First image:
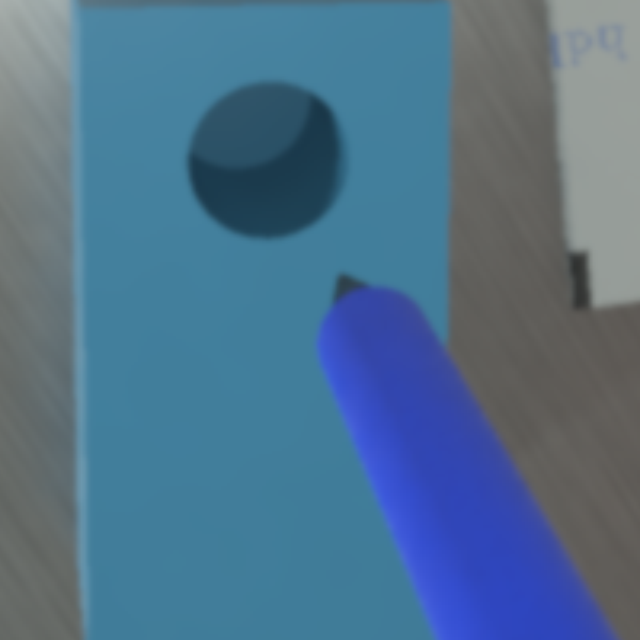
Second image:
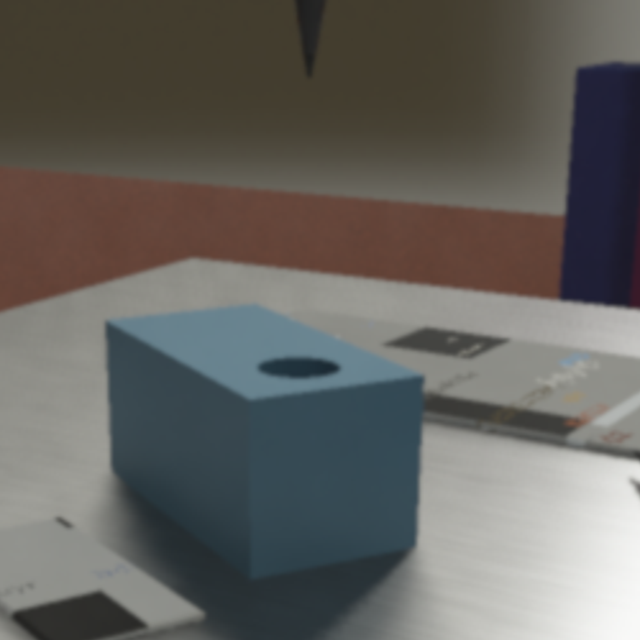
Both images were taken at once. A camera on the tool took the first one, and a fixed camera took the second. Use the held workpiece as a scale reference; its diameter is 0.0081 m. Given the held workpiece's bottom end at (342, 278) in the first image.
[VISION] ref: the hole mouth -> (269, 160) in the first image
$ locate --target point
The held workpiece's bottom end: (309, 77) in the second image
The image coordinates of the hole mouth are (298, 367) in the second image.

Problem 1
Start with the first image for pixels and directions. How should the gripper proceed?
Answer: It's lined up and straight, so slide it straight in.
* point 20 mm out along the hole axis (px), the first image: (293, 210)
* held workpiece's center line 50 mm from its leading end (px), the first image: (463, 518)
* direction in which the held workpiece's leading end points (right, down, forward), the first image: [-0.23, -0.17, 0.96]
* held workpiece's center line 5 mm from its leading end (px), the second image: (309, 47)
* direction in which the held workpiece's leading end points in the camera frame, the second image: [0.00, 0.93, 0.37]
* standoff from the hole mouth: 52 mm
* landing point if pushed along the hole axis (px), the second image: (305, 370)
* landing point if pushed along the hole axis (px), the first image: (268, 133)
